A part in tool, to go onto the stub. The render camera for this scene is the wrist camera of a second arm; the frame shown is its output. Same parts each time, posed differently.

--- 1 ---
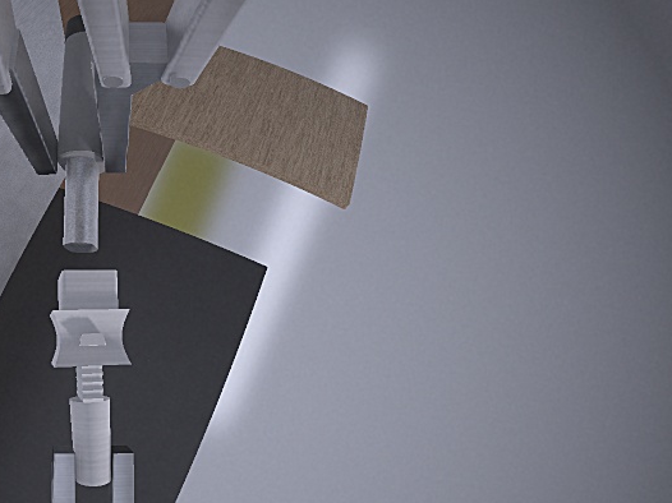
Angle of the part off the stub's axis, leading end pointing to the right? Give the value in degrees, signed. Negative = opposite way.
-1.9

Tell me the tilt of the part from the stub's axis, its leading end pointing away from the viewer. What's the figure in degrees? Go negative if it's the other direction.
-1.5

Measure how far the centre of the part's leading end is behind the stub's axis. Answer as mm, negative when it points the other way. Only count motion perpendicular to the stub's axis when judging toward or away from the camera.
4
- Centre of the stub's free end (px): x=80, y=247
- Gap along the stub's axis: 9 mm

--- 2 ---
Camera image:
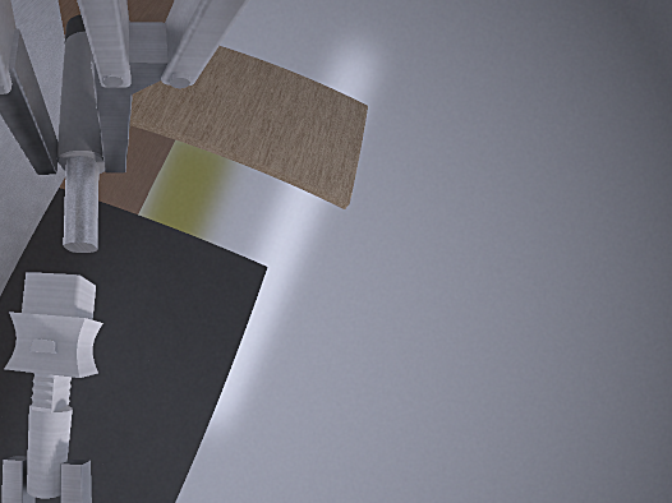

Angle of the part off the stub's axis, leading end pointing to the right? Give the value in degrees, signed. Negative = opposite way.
5.2

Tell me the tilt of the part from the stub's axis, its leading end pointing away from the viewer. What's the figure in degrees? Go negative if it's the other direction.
-1.8

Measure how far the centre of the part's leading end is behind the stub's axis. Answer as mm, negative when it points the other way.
-2
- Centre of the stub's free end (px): x=80, y=247
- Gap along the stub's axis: 12 mm

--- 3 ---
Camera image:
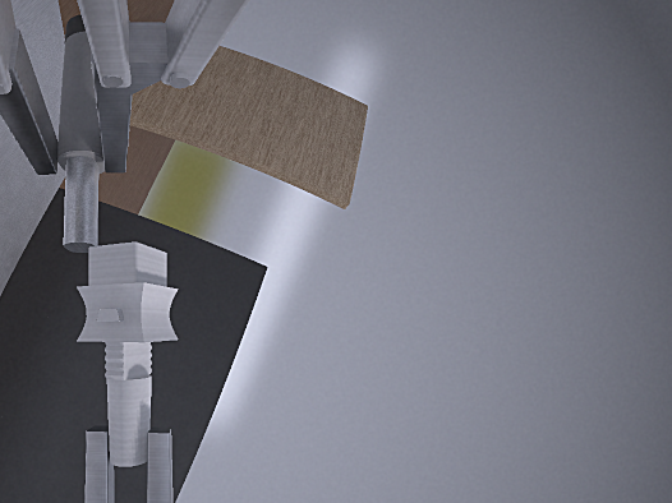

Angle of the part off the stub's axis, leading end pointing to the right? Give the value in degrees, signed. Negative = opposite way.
-0.4

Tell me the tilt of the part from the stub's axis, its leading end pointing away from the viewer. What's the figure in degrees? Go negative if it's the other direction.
-3.5

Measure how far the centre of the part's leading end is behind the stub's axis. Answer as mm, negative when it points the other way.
-2
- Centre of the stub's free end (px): x=80, y=247
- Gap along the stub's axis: 1 mm

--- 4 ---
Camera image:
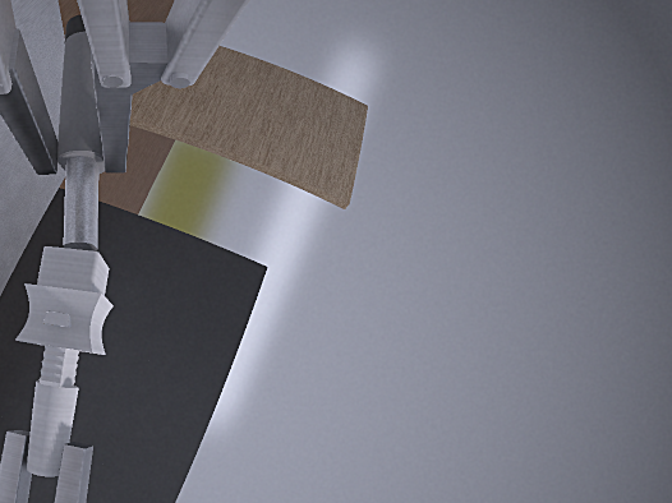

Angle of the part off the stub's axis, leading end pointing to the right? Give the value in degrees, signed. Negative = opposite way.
9.0

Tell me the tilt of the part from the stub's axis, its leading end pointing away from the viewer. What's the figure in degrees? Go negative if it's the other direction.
0.4

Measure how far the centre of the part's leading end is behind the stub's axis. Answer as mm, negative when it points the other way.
-2
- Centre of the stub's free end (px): x=80, y=247
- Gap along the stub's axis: 4 mm

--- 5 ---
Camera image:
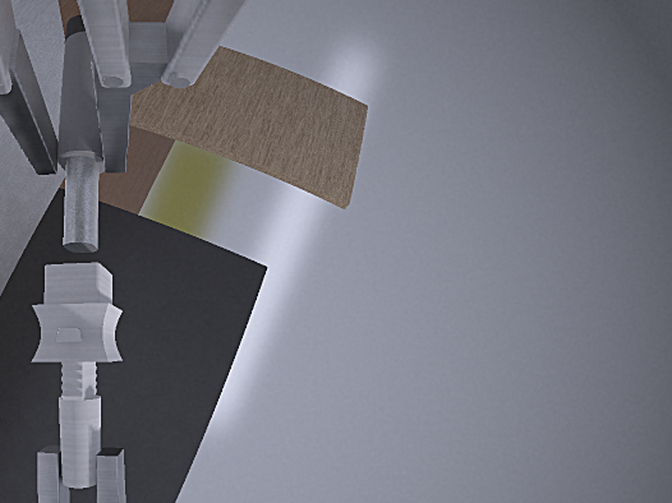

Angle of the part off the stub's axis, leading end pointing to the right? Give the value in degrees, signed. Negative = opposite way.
0.0

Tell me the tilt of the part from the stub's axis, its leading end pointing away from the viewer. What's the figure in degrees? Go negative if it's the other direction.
0.0

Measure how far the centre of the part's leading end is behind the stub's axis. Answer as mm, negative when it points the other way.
0
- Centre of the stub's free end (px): x=80, y=247
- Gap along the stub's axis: 8 mm

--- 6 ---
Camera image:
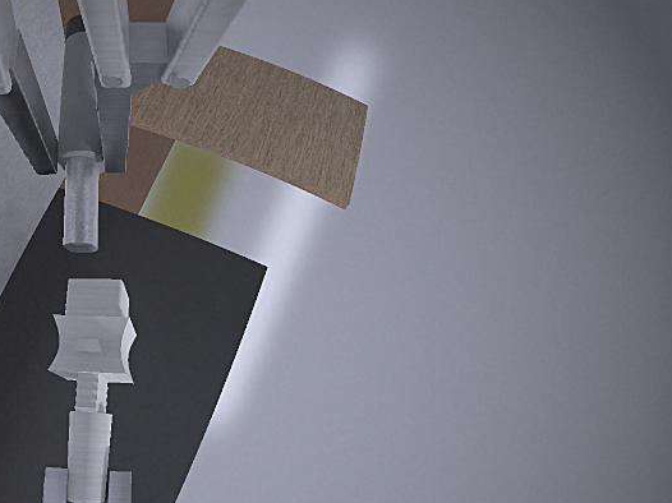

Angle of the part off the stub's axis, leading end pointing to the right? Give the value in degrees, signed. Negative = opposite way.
4.4

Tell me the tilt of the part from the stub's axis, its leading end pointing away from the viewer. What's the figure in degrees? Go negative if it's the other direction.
9.8

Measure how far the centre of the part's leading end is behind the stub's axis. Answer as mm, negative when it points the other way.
6
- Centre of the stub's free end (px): x=80, y=247
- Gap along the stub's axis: 14 mm

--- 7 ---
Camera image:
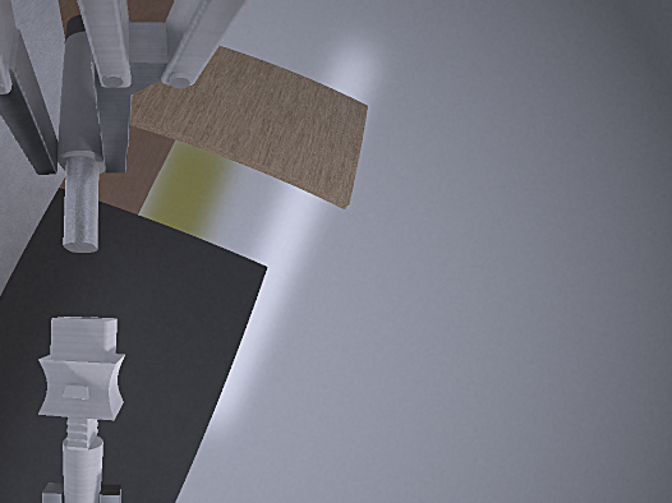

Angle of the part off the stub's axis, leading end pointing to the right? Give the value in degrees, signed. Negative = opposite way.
1.7

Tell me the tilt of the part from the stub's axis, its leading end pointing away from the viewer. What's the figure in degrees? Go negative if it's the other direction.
-6.3

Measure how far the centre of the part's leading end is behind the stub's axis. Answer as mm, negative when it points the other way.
-1
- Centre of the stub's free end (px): x=80, y=247
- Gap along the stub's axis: 25 mm

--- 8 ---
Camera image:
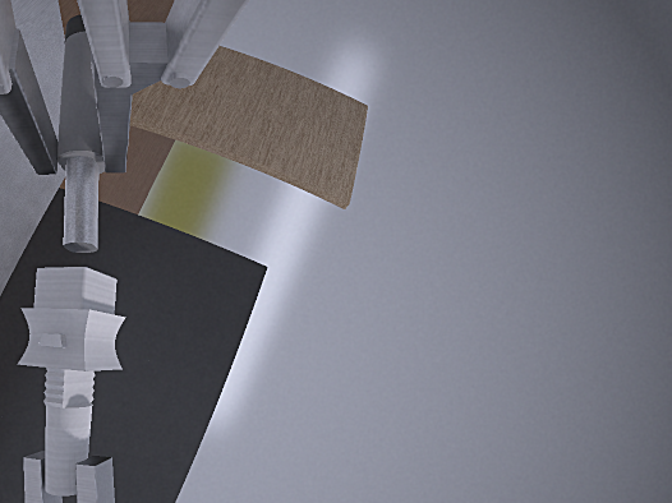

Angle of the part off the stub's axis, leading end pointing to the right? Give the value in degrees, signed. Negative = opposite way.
3.7

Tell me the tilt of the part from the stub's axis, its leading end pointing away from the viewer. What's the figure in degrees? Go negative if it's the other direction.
-1.2

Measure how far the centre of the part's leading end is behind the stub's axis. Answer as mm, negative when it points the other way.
-4
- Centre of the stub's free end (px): x=80, y=247
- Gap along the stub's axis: 10 mm
